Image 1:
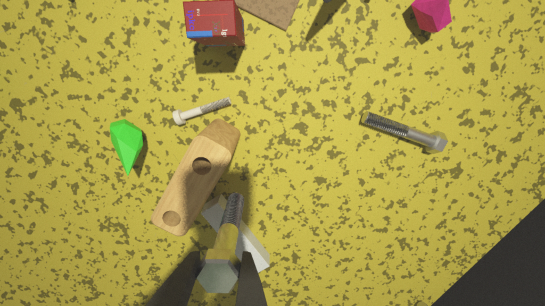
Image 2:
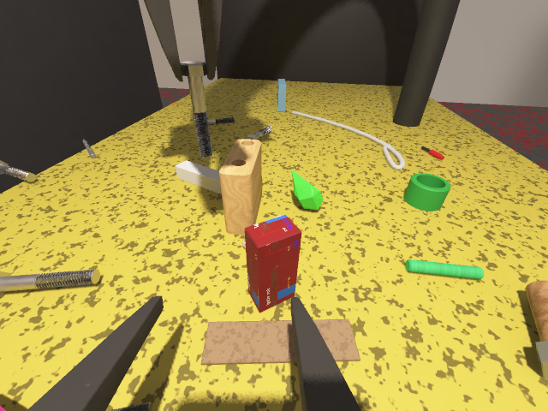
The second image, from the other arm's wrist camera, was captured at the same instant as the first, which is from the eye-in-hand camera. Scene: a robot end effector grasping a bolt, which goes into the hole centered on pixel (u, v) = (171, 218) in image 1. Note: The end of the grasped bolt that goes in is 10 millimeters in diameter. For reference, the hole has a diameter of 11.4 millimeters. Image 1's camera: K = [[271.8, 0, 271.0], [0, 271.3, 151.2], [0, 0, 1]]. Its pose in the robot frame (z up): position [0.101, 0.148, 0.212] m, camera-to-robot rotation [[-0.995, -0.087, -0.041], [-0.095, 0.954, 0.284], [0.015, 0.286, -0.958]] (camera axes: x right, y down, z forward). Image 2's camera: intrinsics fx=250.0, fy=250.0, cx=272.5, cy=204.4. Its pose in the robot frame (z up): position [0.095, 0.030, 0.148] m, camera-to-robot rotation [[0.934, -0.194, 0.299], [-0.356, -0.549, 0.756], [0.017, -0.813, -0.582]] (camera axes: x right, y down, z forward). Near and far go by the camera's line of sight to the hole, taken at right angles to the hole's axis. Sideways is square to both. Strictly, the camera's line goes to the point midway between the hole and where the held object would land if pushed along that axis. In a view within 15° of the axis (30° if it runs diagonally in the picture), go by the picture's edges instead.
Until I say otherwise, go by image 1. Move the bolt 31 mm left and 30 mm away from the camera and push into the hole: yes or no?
Yes. It's already straight, so go ahead.
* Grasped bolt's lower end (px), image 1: x=236, y=199
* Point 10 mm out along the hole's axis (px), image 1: x=165, y=227
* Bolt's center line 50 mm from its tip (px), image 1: x=223, y=252
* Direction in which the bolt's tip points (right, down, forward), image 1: [-0.01, -0.29, 0.96]
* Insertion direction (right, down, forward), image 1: [-0.01, -0.29, 0.96]
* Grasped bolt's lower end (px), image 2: x=206, y=155
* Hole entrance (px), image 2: x=247, y=143
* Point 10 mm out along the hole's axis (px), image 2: x=247, y=132
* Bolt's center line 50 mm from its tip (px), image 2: x=196, y=88
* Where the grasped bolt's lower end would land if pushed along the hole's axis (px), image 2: x=206, y=156
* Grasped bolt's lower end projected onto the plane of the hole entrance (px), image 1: x=236, y=198
